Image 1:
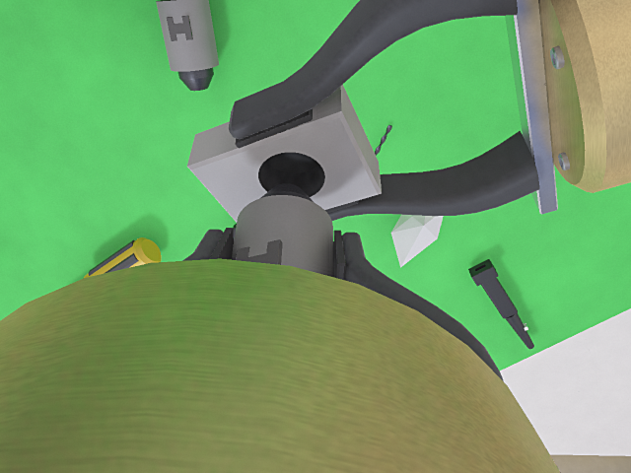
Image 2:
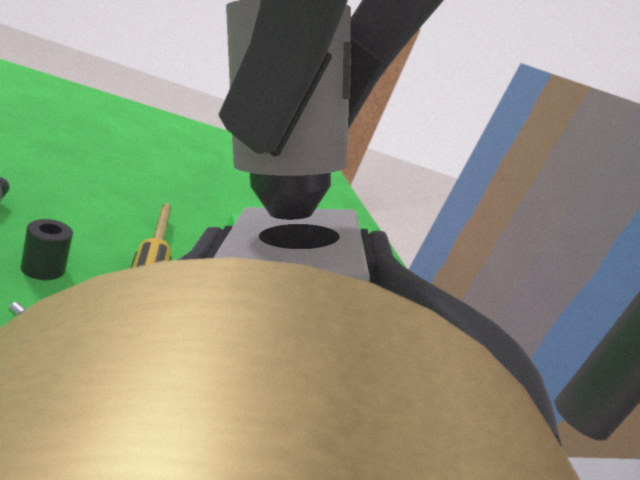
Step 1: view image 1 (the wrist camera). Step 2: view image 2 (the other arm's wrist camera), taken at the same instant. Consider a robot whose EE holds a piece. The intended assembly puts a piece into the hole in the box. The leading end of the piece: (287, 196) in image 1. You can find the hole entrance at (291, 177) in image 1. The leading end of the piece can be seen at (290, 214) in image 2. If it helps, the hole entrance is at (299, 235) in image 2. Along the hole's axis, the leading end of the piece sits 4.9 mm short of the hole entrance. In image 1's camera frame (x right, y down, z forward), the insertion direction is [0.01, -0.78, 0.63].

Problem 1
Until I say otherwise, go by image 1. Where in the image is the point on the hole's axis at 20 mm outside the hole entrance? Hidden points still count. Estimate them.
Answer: (288, 227)
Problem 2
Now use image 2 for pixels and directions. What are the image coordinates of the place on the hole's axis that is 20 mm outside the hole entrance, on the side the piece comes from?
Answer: (299, 156)
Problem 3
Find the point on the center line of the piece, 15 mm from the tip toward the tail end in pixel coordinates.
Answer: (290, 154)
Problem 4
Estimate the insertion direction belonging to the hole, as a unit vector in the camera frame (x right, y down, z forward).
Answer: [-0.02, 0.95, 0.32]
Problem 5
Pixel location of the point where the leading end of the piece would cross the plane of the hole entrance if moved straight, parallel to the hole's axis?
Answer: (290, 232)
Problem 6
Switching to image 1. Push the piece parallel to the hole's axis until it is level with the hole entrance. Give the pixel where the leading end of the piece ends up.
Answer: (288, 184)
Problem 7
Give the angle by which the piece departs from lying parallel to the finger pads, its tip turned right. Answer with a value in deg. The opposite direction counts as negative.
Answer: 0
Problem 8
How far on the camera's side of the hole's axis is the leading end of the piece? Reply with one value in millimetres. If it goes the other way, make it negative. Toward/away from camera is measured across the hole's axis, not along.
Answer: -3.2
